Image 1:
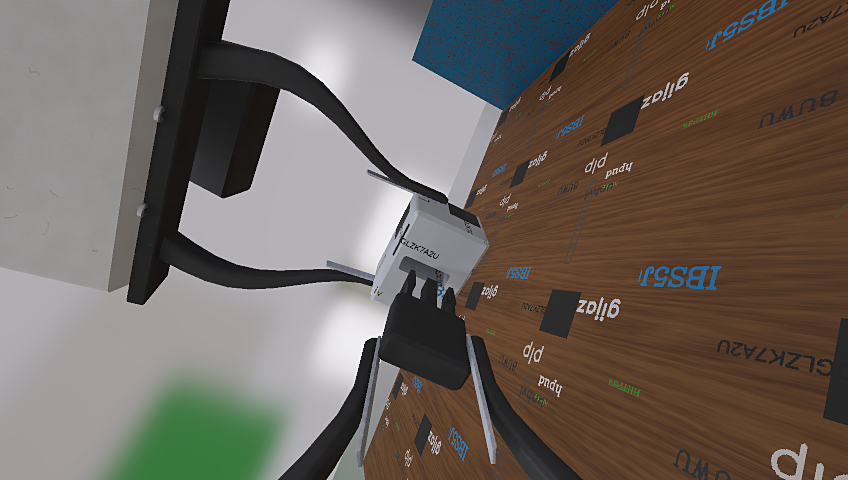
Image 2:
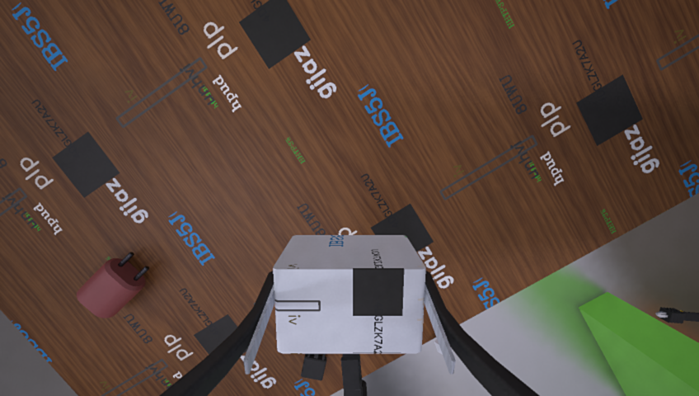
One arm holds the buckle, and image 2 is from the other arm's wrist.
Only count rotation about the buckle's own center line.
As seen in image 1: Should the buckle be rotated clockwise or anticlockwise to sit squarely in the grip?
anticlockwise
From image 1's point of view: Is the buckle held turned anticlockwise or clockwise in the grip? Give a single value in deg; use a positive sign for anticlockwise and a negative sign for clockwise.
-27
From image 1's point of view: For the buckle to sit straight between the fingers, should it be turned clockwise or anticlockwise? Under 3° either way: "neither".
anticlockwise
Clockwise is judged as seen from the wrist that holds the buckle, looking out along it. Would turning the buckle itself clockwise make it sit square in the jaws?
no
